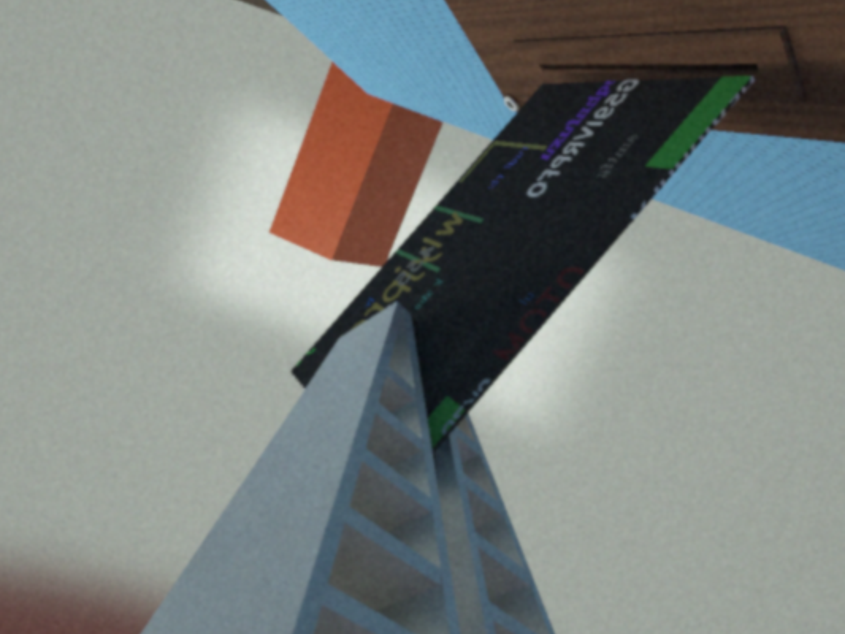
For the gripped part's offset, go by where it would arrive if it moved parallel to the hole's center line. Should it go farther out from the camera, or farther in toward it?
Farther out from the camera, 2.4 mm.
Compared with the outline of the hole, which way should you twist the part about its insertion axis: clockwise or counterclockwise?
Twist it clockwise.
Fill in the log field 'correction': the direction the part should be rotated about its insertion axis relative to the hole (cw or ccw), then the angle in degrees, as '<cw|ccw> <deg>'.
cw 3
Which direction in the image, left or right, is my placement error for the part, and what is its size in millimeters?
Right, 1.6 mm
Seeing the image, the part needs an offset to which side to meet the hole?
The left
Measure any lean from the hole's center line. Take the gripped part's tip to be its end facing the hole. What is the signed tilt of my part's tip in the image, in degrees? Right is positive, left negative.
-2°
